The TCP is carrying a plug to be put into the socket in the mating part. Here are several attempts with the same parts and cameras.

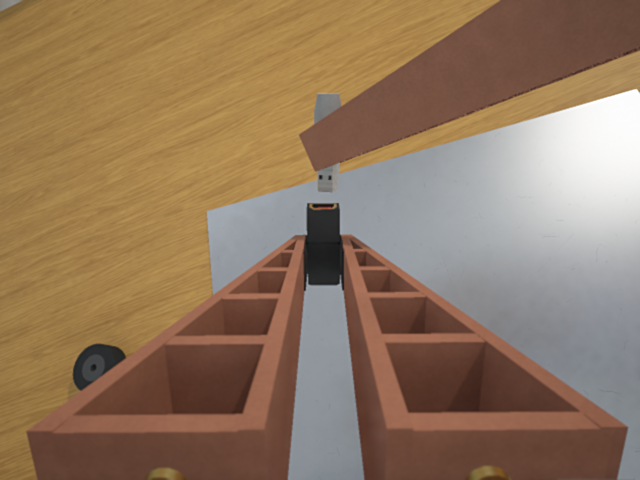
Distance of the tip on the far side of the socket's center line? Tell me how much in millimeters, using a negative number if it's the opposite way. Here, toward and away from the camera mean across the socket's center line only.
0.0
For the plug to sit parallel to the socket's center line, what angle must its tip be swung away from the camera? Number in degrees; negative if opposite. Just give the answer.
-3
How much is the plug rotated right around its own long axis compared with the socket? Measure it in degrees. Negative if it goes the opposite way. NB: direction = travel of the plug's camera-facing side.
-12
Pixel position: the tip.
(327, 189)
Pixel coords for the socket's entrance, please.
(323, 206)
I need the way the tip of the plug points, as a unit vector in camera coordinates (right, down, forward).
[-0.01, 0.93, 0.36]

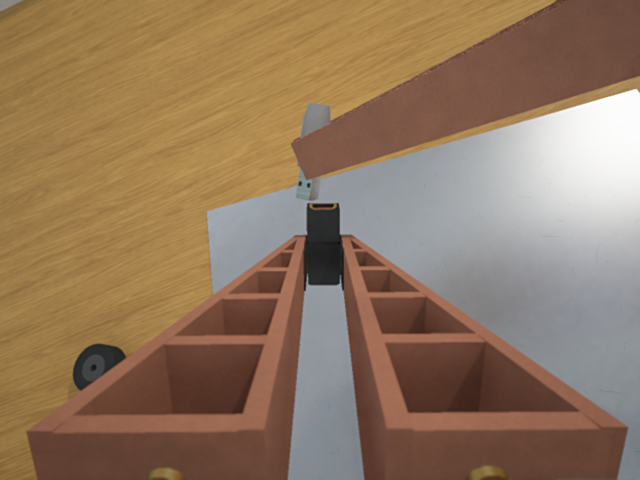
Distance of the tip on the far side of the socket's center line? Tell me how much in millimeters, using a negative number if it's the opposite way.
0.2
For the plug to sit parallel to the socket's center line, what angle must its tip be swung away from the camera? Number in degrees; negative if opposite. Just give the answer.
4
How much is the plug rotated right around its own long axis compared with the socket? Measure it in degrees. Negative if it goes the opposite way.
-20
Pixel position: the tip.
(305, 198)
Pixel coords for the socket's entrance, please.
(323, 206)
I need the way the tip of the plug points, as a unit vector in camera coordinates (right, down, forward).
[-0.15, 0.96, 0.23]

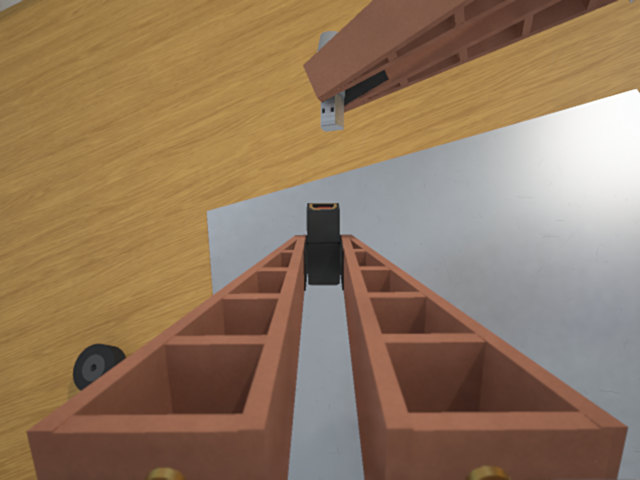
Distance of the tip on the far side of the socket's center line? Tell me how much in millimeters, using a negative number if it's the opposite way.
2.6
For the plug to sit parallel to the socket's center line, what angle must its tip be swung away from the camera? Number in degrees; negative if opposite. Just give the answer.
20
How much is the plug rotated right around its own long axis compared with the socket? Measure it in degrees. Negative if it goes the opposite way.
-20
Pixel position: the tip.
(331, 128)
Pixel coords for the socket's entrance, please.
(323, 206)
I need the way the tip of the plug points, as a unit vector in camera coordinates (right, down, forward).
[0.00, 1.00, -0.04]

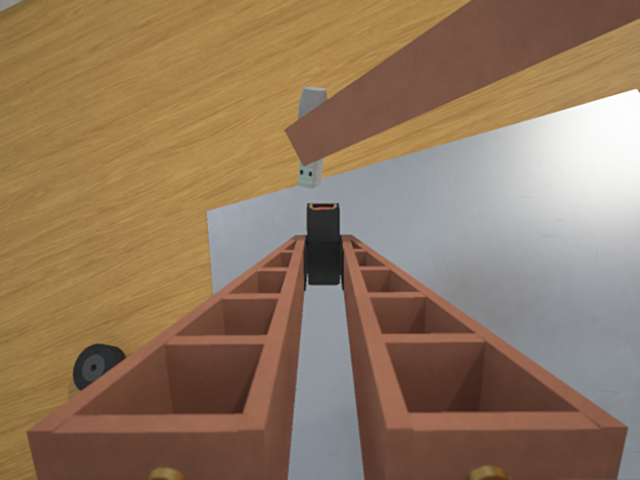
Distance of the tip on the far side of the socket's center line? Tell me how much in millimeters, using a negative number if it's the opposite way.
0.0
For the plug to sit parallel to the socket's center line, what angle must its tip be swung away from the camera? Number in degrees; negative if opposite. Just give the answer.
-9
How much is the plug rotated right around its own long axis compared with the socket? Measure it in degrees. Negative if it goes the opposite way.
-19
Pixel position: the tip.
(308, 184)
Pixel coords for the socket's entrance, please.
(323, 206)
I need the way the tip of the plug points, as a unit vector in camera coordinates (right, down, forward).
[-0.07, 0.89, 0.44]

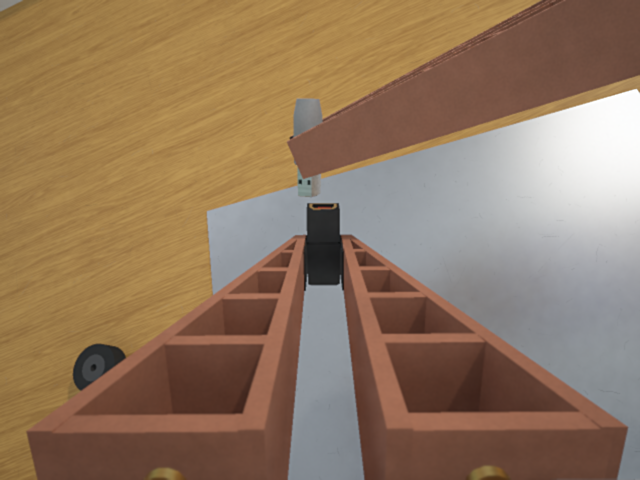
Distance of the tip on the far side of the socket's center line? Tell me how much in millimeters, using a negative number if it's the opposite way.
-0.9
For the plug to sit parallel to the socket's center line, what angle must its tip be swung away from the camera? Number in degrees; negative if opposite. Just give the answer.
-2
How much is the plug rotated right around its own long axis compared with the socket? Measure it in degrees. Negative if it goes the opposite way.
-19
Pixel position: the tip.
(307, 194)
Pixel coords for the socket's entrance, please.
(323, 206)
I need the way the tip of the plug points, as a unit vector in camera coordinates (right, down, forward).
[-0.01, 0.94, 0.33]

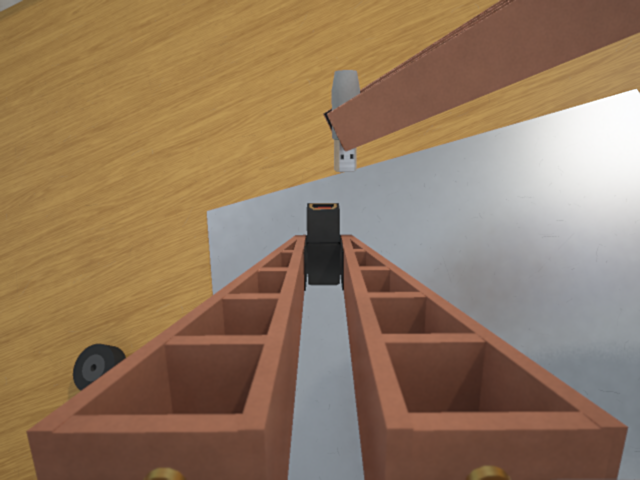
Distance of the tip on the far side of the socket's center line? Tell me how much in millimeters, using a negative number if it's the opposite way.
-1.6
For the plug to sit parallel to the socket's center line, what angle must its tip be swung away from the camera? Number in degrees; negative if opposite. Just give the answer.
3
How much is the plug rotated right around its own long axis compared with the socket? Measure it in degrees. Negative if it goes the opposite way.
5
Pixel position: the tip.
(345, 171)
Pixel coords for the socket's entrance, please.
(323, 206)
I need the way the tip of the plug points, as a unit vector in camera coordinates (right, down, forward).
[0.01, 0.97, 0.26]

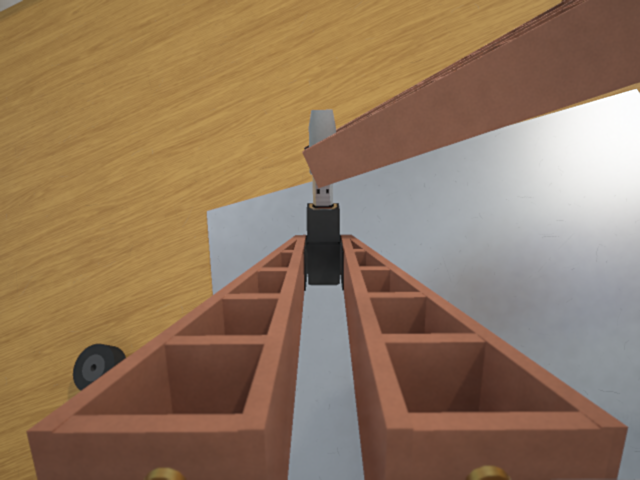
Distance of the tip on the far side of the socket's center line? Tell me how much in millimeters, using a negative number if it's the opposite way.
0.0
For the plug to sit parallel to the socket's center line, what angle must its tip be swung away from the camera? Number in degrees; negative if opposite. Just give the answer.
0
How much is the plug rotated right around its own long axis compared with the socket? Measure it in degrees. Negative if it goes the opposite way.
0
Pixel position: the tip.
(323, 203)
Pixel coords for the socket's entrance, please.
(323, 206)
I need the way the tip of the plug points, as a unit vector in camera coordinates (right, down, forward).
[0.01, 0.95, 0.30]

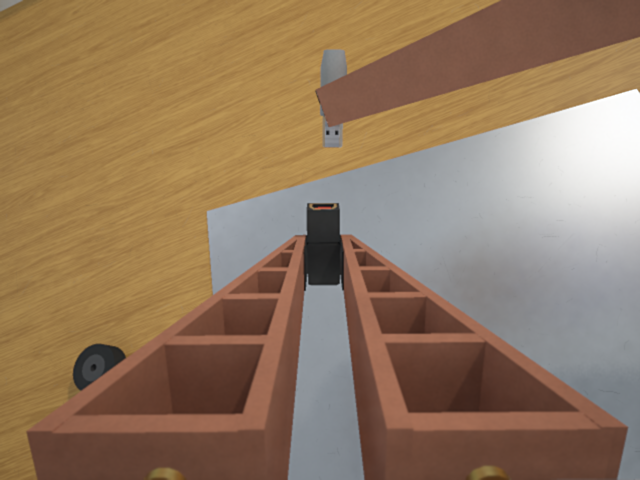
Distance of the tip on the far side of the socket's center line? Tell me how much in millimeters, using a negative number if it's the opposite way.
10.3
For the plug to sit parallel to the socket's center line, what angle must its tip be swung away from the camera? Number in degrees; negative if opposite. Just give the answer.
0
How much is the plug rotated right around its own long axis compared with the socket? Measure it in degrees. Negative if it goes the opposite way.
-3
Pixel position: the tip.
(332, 146)
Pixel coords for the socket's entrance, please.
(323, 206)
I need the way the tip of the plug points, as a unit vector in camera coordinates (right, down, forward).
[-0.01, 0.95, 0.30]
